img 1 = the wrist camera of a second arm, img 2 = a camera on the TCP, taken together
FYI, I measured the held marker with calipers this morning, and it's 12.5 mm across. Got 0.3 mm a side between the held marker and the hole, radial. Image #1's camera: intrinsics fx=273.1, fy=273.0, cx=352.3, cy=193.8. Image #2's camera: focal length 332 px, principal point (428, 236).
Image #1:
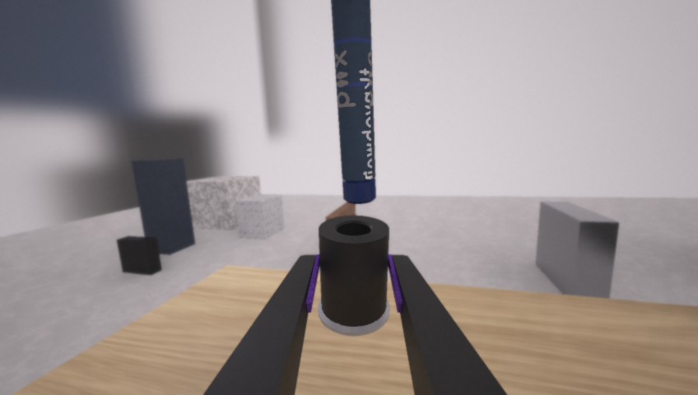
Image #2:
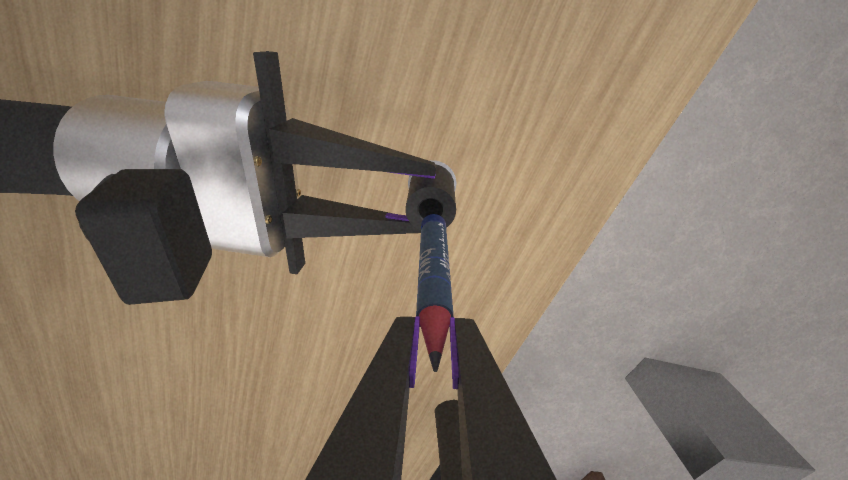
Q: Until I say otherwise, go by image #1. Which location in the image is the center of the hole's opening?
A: (353, 227)
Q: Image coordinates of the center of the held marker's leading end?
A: (359, 199)
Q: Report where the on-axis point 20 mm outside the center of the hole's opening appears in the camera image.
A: (354, 176)
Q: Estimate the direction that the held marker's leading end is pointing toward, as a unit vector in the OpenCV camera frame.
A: [0.05, 0.96, 0.26]
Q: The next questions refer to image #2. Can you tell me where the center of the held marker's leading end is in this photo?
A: (433, 224)
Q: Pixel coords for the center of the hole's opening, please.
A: (430, 210)
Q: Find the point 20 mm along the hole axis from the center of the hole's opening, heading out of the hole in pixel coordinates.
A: (429, 229)
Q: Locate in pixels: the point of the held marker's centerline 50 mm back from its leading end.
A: (434, 284)
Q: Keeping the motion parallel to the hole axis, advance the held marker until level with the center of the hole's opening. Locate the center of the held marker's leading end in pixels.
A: (433, 214)
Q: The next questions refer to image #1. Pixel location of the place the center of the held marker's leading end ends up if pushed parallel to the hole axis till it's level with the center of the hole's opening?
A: (359, 225)
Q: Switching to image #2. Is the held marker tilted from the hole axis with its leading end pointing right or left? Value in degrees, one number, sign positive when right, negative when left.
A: -1
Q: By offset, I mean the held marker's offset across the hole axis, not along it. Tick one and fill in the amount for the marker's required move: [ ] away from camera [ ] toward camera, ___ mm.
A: Toward camera, 2.4 mm
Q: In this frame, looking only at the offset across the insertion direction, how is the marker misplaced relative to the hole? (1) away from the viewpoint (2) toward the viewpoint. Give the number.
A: 1
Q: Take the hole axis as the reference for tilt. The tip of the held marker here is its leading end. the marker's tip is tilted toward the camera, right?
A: no
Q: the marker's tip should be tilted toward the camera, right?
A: yes
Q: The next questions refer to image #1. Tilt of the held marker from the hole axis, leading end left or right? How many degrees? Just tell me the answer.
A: right, 3 deg
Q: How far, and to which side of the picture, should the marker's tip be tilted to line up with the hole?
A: 3° to the left
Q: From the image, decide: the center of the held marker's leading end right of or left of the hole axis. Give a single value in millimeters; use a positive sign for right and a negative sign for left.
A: 2.2
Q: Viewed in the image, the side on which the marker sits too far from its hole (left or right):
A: Right
